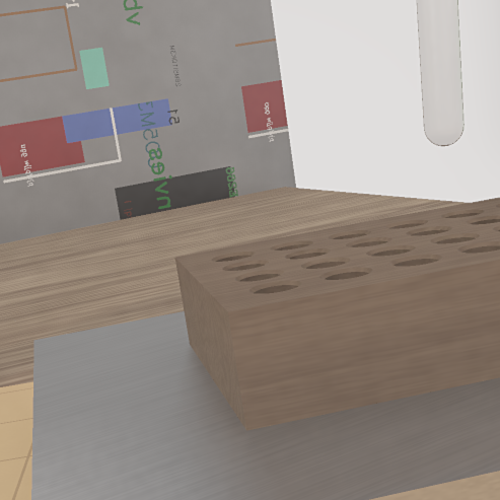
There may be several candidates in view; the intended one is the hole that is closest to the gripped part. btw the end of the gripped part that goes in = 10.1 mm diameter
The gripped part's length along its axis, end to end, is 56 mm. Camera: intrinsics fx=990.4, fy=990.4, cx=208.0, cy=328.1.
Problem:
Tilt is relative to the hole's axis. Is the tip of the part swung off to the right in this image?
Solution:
No.
